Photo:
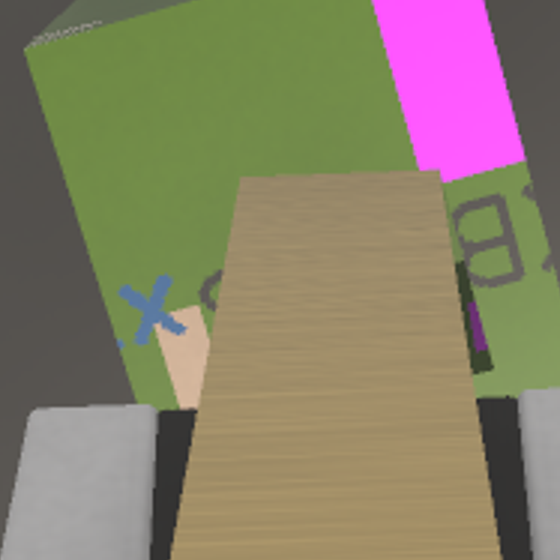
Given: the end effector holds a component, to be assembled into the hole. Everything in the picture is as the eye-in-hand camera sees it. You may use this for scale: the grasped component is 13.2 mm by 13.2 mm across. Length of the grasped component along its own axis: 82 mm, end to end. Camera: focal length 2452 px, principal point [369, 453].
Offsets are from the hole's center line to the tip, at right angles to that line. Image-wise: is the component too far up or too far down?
Too far up
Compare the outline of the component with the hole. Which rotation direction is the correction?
Counterclockwise
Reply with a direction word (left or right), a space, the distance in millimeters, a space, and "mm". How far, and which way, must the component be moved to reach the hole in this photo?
right 1.3 mm
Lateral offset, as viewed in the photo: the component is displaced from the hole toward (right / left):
Left
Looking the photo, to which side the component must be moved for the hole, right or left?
Right
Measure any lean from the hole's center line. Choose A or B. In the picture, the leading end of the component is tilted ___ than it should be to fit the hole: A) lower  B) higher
B
